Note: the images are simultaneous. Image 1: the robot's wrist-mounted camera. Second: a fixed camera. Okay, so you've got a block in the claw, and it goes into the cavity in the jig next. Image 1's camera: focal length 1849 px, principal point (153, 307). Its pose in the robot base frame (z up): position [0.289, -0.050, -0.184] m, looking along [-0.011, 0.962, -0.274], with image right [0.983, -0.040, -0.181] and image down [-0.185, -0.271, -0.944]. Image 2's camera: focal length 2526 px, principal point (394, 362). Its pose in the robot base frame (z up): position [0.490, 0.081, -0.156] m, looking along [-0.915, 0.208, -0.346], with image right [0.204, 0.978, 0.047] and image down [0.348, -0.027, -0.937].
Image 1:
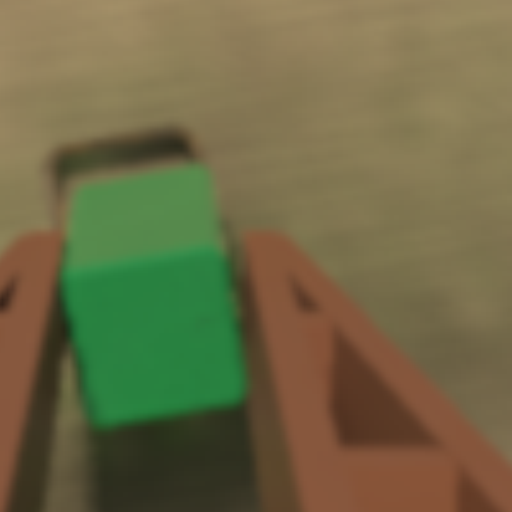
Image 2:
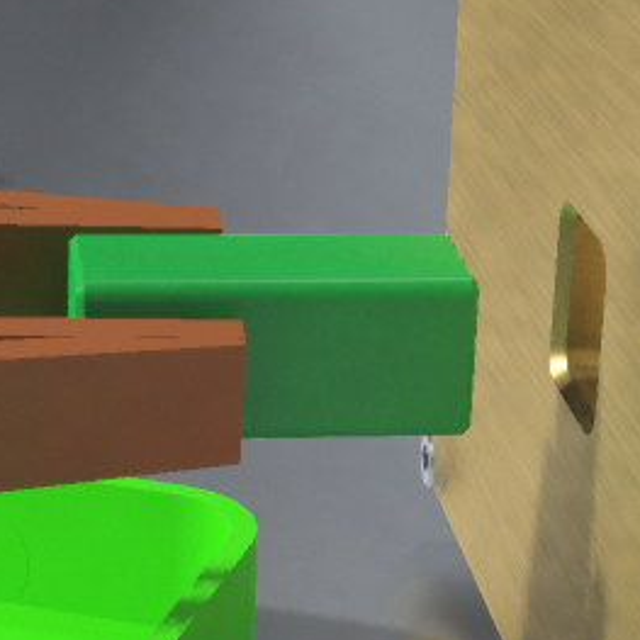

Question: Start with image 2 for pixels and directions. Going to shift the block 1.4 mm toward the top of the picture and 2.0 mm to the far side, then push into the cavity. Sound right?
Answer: Yes. It's already straight, so go ahead.

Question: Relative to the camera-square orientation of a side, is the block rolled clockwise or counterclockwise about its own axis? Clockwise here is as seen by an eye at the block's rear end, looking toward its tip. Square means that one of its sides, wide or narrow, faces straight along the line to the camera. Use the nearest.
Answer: Clockwise

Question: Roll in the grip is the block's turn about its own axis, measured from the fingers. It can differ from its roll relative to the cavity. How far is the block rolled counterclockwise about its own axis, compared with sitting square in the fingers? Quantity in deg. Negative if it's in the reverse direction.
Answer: +10
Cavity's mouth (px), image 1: (131, 215)
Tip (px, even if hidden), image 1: (153, 242)
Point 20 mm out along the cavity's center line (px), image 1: (128, 262)
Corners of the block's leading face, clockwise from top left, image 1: (77, 191), (206, 168), (228, 292), (101, 314)
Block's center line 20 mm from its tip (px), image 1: (153, 295)
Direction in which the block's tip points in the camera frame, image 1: [0.00, -0.28, 0.96]
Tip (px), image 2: (460, 332)
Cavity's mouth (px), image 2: (576, 316)
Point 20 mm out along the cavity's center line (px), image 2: (354, 318)
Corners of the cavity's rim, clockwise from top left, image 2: (563, 207), (604, 260), (590, 428), (551, 366)
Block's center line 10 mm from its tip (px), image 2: (347, 333)
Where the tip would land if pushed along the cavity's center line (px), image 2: (582, 331)
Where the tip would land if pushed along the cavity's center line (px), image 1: (153, 217)
